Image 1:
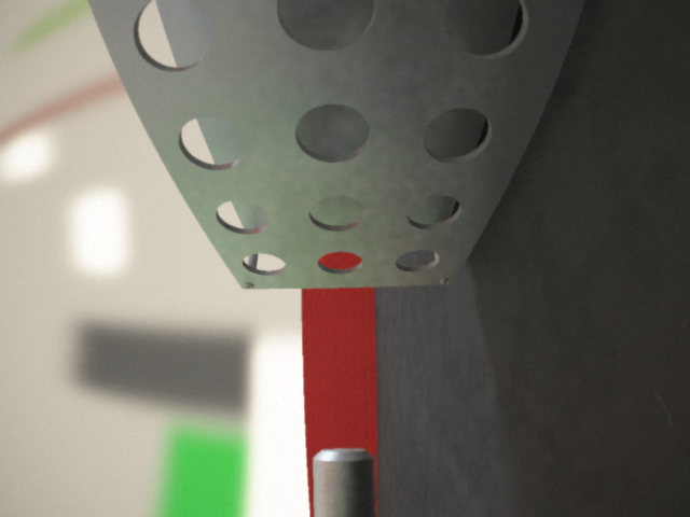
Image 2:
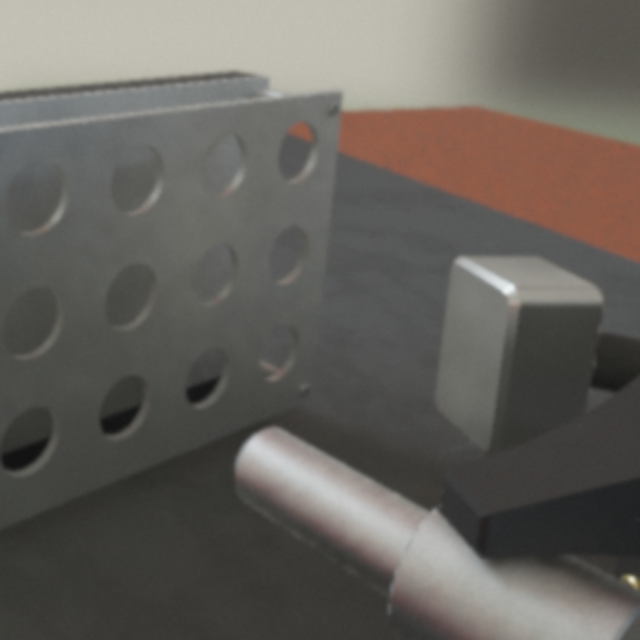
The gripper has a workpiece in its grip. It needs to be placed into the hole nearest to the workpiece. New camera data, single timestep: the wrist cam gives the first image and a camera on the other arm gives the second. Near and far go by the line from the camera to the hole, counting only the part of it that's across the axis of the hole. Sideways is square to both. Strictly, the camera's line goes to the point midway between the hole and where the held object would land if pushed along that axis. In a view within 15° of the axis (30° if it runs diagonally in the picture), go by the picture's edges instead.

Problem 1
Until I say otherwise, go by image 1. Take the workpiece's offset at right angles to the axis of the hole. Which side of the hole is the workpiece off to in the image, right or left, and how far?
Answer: Right, 0.9 mm
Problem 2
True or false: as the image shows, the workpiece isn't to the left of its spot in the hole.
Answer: True
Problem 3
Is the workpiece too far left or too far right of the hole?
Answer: right
